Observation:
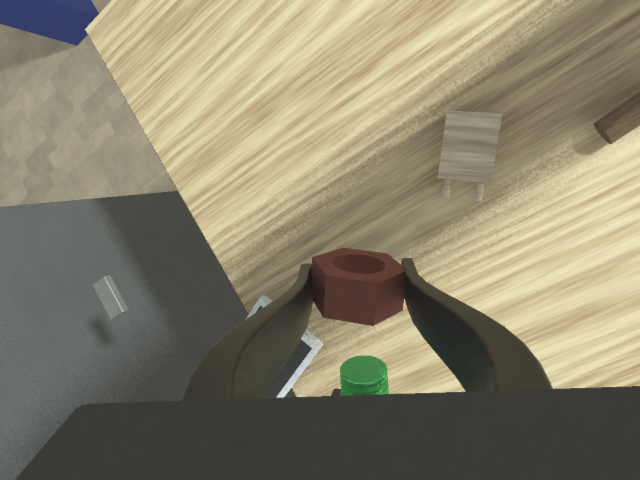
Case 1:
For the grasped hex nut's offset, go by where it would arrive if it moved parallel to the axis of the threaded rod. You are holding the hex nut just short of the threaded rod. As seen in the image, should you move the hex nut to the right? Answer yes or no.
Yes

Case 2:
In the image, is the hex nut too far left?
Yes

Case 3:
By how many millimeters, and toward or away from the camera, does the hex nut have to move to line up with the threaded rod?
2.8 mm toward the camera.

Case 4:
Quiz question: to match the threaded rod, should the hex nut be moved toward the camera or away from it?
Toward it

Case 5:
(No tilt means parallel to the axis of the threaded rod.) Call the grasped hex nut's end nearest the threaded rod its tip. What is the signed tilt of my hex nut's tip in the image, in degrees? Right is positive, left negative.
-8°
